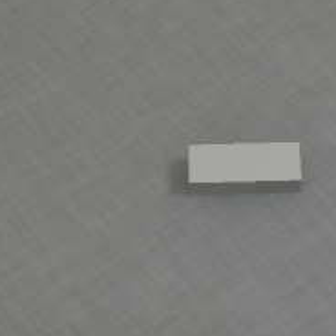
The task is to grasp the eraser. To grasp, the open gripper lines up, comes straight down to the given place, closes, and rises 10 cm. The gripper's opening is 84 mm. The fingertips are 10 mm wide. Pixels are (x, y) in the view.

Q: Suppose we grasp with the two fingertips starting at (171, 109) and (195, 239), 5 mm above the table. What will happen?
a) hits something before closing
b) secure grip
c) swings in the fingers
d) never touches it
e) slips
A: e
